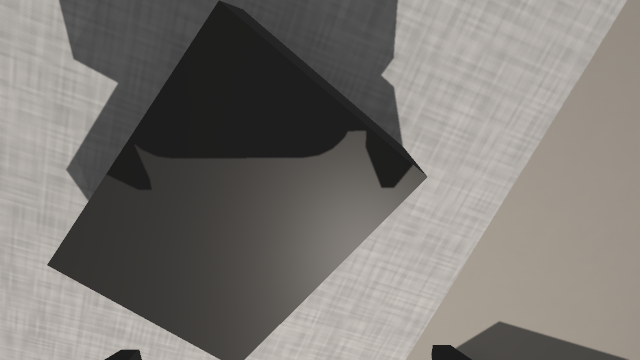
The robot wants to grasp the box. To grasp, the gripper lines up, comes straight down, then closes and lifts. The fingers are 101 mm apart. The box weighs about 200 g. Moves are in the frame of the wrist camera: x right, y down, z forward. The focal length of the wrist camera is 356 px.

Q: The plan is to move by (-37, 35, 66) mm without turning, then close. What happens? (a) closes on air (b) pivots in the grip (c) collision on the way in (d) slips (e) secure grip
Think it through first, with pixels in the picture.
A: Open fingertips: (133, 359) and (323, 356)
Their height above the table: 56 mm
Way in: clear.
Between the pads: nothing. They close 8 mm short of it.
Answer: a

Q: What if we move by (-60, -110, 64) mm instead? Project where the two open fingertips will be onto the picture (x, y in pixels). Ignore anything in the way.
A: (88, 85) and (280, 84)
